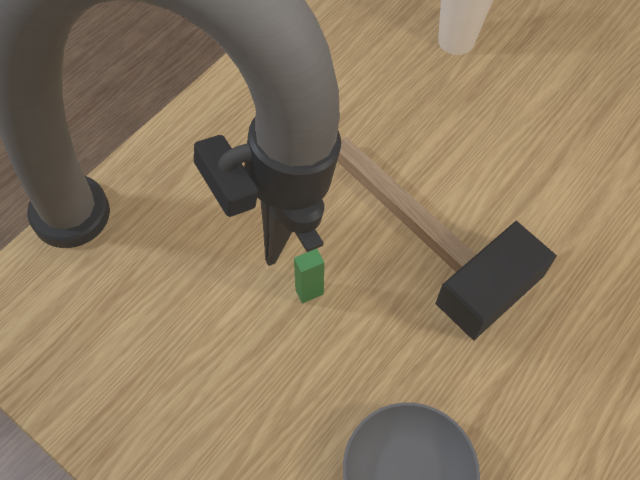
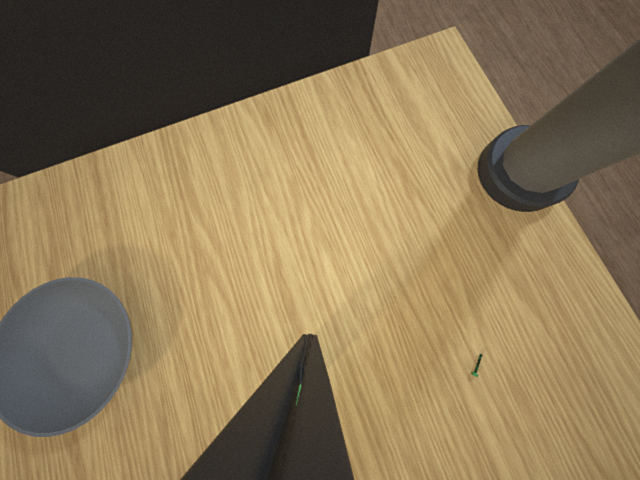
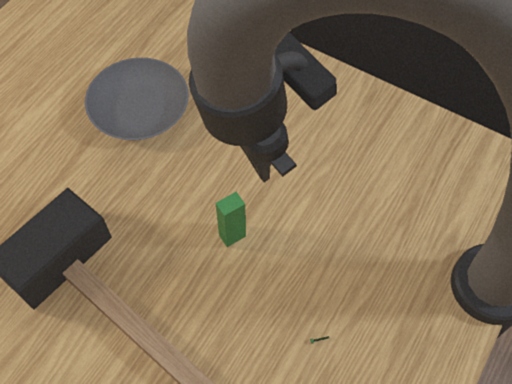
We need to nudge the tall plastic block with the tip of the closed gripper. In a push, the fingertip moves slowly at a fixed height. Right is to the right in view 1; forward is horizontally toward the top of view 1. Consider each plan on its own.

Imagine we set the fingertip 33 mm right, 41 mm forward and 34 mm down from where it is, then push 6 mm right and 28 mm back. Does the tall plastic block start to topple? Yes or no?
Yes

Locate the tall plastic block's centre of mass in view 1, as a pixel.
(309, 276)

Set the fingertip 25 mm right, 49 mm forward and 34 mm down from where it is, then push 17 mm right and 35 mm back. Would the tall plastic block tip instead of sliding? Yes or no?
Yes

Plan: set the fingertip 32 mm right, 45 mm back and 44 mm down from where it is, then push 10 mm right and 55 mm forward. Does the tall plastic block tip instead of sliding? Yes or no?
Yes

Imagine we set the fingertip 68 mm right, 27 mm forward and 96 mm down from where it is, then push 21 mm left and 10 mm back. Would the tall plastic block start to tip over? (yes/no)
no

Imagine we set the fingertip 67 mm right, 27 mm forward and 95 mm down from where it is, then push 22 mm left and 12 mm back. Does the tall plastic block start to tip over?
No

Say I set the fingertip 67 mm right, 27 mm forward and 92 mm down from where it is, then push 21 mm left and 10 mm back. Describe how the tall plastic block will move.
It slides along with almost no turn.
